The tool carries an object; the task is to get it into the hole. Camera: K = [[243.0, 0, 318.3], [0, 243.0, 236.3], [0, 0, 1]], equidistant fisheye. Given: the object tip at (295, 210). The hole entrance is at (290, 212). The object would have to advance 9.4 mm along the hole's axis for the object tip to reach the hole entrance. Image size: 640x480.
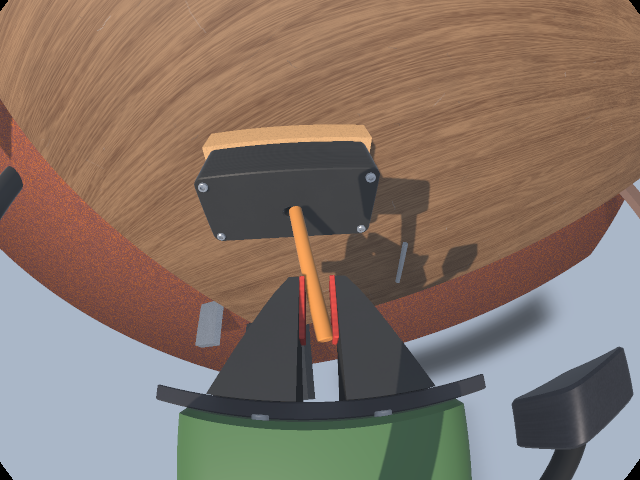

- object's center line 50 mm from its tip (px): (316, 300)
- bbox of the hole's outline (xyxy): [283, 207, 296, 217]
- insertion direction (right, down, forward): [-0.09, -0.74, 0.67]
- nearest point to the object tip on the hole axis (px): (290, 224)
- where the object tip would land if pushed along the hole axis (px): (294, 198)
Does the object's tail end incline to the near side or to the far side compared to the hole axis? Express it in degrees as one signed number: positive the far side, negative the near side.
5.1
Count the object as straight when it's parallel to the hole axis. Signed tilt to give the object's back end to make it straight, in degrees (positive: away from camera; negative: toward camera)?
-5.1°
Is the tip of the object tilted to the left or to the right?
The tip is tilted to the left.
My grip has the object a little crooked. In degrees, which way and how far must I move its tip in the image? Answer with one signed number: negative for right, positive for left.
-8.2°
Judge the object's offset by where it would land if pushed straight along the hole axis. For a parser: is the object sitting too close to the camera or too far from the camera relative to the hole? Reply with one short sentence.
It is too close to the camera.
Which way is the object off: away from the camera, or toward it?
toward
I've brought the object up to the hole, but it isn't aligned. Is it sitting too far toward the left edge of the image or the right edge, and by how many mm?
The right edge, 2.7 mm
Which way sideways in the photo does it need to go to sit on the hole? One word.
left
